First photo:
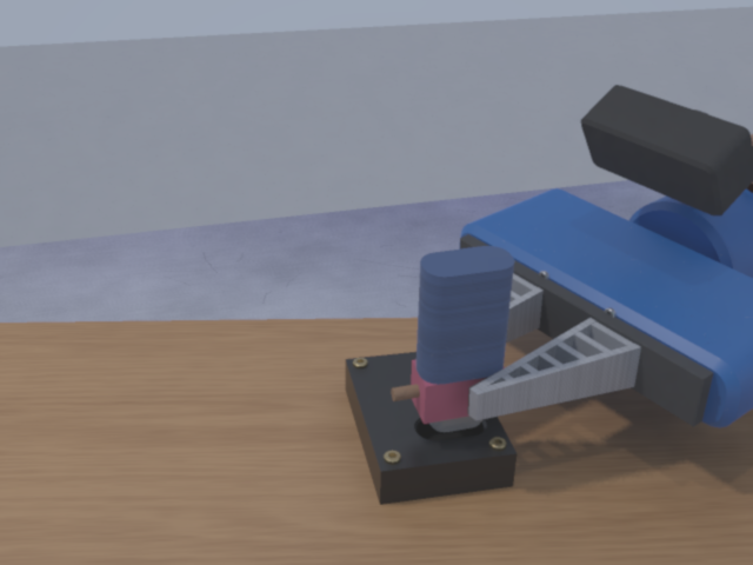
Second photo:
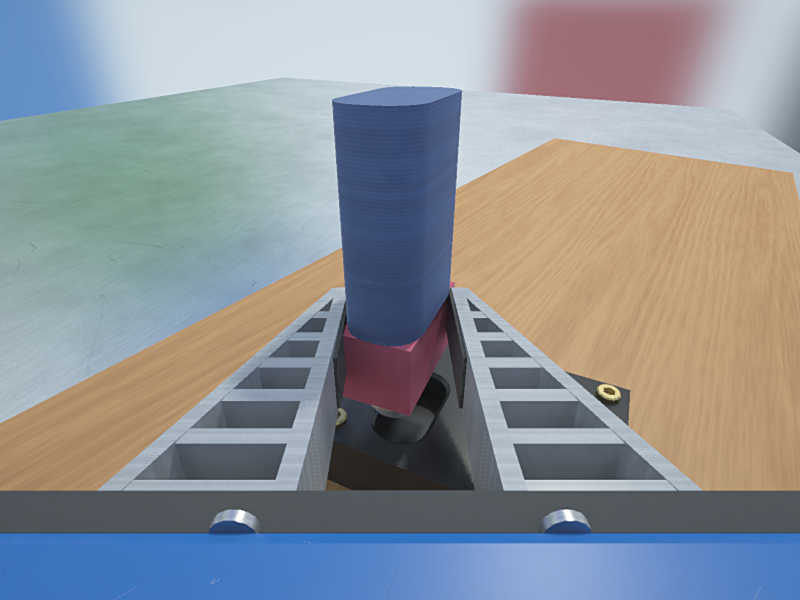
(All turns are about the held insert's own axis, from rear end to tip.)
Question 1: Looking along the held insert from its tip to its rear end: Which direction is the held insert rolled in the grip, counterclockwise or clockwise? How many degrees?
counterclockwise, 22°

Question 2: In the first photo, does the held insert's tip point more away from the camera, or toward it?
away

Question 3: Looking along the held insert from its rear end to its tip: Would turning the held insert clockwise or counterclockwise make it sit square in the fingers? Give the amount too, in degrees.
counterclockwise, 22°

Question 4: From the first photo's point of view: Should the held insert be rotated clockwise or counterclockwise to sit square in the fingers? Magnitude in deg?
counterclockwise, 22°

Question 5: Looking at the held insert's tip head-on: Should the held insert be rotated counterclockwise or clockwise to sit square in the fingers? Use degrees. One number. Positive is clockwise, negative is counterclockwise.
+22
